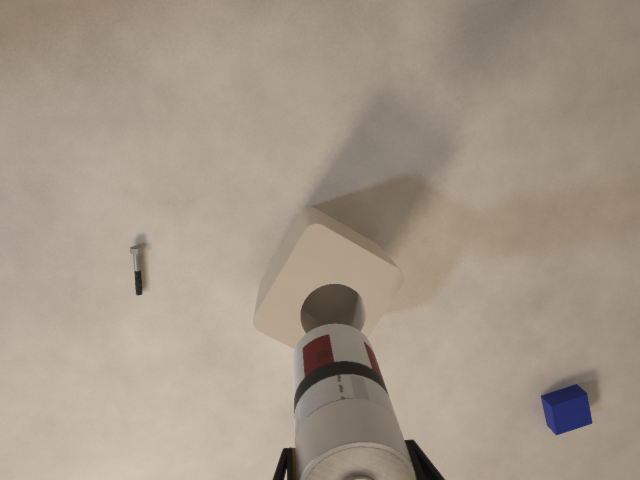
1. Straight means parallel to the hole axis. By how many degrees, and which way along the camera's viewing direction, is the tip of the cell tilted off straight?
6° toward the camera

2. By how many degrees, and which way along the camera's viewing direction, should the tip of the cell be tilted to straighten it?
6° away from the camera

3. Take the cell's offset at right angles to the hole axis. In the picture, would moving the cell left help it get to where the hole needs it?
No

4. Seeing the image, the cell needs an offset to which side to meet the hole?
The right
